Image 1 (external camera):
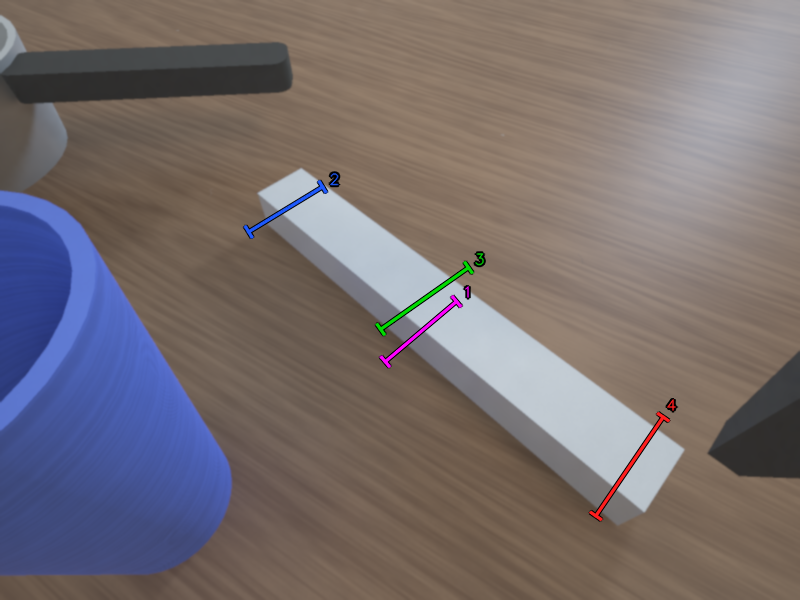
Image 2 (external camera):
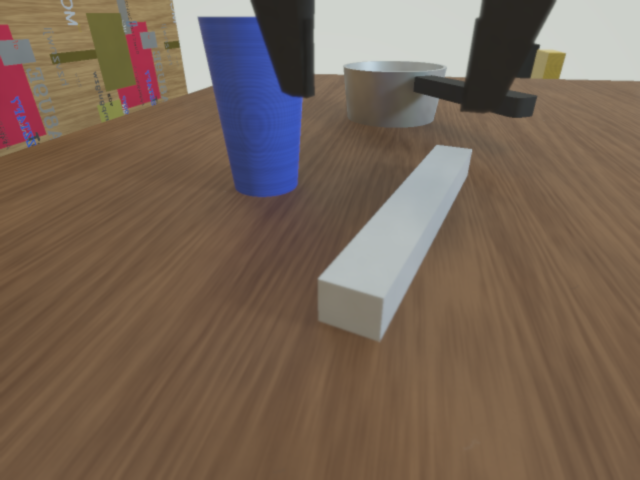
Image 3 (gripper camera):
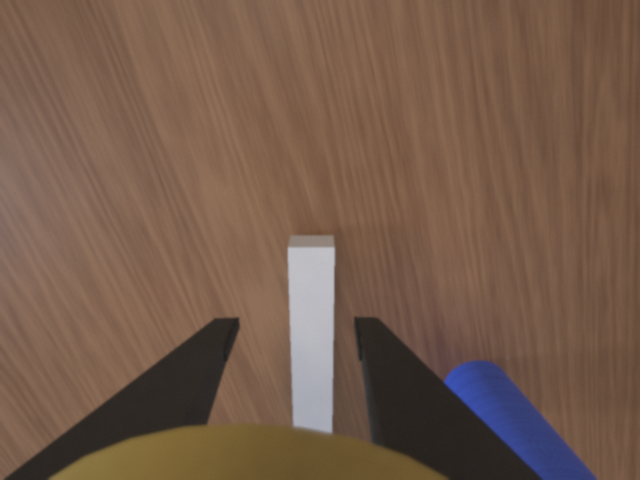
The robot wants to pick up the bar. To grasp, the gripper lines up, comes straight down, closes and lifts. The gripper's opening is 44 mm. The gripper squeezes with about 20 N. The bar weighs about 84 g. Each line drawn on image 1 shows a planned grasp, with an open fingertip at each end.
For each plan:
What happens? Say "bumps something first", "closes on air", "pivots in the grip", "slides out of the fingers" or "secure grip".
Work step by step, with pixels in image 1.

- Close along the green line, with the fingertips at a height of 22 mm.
Open fingertips: (380, 329) and (468, 267)
Way in: clear.
Between the pads: nothing. They close 2 mm short of it.
Answer: closes on air
